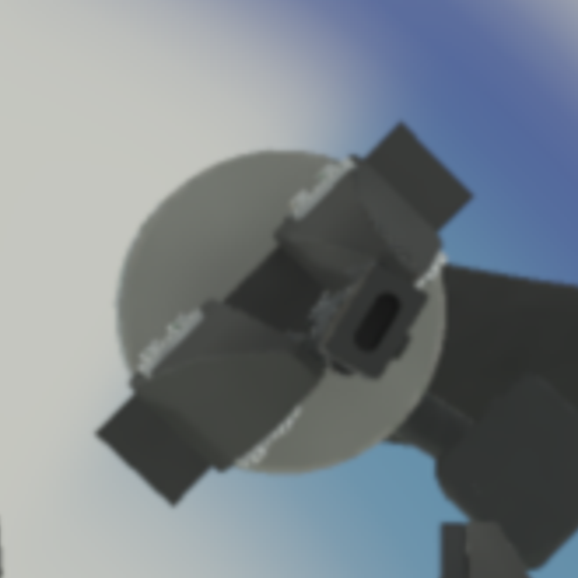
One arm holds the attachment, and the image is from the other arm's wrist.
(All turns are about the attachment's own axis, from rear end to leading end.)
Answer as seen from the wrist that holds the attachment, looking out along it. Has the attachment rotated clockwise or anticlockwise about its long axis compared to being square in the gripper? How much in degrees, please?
clockwise, 13°
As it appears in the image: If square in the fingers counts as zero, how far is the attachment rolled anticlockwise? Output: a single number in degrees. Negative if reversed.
13
